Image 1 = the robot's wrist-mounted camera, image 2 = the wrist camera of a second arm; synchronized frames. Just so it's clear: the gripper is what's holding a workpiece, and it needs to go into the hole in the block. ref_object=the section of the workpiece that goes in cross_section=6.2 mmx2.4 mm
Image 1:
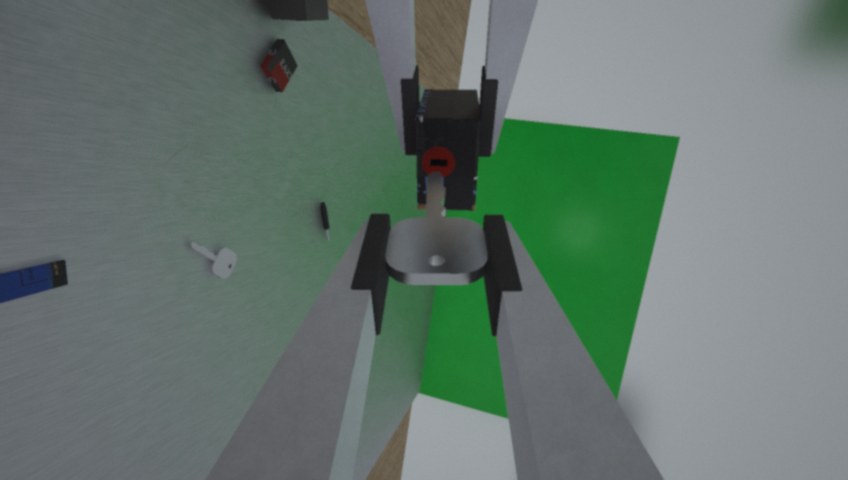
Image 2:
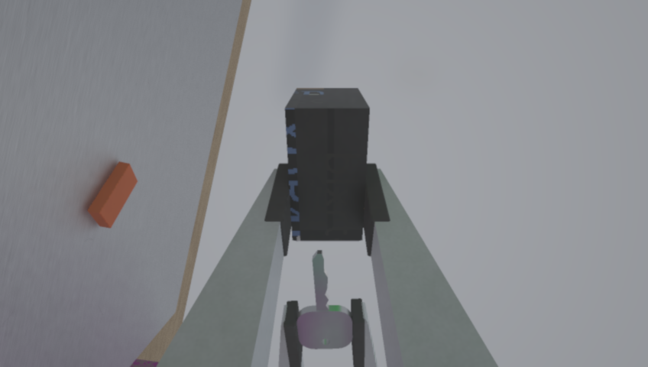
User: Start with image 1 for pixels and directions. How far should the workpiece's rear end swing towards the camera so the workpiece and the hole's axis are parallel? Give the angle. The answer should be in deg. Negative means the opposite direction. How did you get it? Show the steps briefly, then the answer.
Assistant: If it were straight, the workpiece would be seen about 24° from end-on
It's seen about 25° from end-on
Its rear end leans 25 - 24 = 1° away from the camera, so its leading end points towards the camera
=> 1
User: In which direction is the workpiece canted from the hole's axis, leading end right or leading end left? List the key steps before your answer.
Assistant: Leading end at (437, 174)
50 mm back along its center line: (436, 265)
If it were straight, that would be at (426, 261)
The difference has a component of 10.1 px right
At about 4.21 px/mm, that's 10.1 / 4.21 = 2.4 mm
Its rear end leans asin(2.4 / 50) = 3° that way, so its leading end points left
=> left
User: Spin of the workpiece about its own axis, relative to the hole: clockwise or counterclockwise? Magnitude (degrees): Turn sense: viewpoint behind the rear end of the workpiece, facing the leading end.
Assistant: 0°
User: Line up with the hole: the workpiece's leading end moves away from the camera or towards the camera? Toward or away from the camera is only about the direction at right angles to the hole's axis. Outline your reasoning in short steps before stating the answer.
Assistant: Image 1: leading end at (437, 174), hole at (438, 162)
Image 2: leading end at (319, 251), hole at (318, 217)
Let g be the gap along the axis, d the offset away from image 1's camera, and s the offset to the right in image 1
s ≈ 0.0 mm
In image 1 it looks 4.1 mm out along the axis: 0.38 g + 0.93 d = 4.1
In image 2 it looks 13.3 mm out along the axis: 0.85 g - 0.52 d - 0.04 s = 13.3
Solving: g = 14.7 mm, d = -1.6 mm
=> away
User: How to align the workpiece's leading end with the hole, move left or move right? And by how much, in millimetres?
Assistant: 0.0 mm
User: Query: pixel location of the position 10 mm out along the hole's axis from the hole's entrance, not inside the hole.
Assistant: (437, 173)
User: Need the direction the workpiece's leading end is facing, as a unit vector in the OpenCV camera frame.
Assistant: [0.02, -0.56, 0.83]
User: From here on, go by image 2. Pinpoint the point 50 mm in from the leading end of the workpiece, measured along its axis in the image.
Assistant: (325, 338)
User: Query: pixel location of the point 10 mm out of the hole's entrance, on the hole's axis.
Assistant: (319, 239)
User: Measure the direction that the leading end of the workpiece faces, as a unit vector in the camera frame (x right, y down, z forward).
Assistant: [-0.05, -0.90, -0.44]
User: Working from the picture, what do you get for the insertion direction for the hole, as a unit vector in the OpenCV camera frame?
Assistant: [0.00, -0.91, -0.42]
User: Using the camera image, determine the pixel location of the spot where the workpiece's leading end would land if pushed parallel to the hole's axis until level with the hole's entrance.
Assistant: (319, 219)
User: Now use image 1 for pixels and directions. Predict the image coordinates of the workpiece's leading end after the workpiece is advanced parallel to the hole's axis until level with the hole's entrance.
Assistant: (439, 158)
